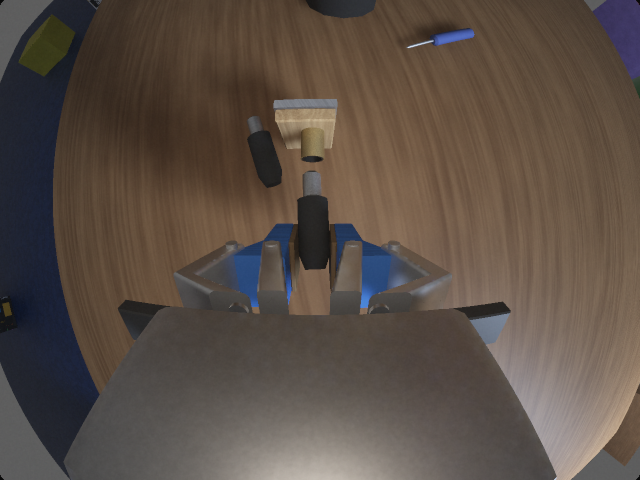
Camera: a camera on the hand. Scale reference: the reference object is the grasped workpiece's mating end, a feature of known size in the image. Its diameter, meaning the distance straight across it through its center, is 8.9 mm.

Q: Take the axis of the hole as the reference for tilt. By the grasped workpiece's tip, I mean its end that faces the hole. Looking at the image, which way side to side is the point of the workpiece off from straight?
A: Left
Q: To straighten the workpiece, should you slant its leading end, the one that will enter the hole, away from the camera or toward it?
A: toward
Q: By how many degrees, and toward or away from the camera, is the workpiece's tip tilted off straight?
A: 8 degrees, away from the camera.
